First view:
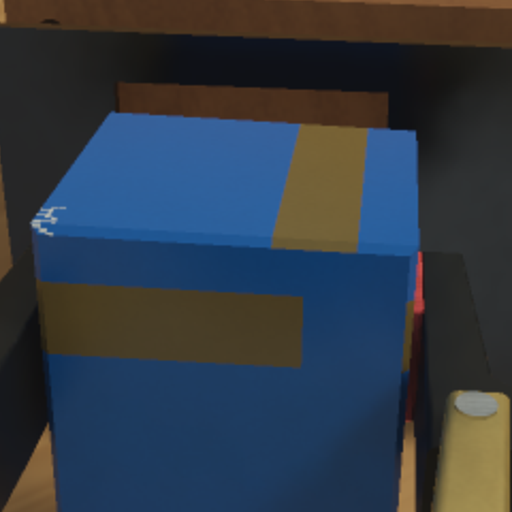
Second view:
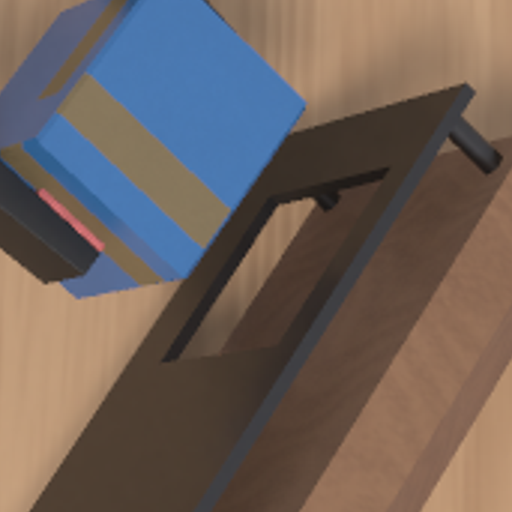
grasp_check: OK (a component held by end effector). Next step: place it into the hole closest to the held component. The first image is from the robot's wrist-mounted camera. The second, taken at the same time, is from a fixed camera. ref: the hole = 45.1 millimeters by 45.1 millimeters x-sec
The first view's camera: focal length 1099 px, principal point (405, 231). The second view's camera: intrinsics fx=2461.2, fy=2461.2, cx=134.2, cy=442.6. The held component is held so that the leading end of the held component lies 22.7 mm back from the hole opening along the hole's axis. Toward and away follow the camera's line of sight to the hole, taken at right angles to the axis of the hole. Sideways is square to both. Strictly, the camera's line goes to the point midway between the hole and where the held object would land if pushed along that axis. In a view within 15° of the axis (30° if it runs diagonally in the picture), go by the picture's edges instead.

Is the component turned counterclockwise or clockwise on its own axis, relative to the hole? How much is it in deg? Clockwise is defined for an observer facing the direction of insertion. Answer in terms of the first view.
clockwise, 1.0°
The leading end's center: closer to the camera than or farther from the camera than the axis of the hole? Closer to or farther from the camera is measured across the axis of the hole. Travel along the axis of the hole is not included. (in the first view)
closer
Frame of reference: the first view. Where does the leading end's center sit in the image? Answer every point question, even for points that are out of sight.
(263, 254)
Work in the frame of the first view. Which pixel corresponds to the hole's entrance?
(253, 212)
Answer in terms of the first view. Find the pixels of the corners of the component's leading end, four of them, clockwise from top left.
(119, 116), (409, 134), (391, 377), (131, 363)
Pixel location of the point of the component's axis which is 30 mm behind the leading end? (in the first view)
(236, 359)
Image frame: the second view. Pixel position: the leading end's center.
(191, 206)
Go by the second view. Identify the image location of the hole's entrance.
(272, 267)
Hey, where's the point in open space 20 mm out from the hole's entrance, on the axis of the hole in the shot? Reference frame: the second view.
(203, 202)
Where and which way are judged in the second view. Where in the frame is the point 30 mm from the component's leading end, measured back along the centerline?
(83, 103)
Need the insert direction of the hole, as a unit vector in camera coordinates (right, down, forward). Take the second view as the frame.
[0.71, 0.61, 0.36]
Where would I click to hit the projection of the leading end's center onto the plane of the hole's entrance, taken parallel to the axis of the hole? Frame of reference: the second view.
(271, 280)
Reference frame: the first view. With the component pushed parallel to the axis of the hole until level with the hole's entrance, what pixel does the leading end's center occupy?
(276, 195)
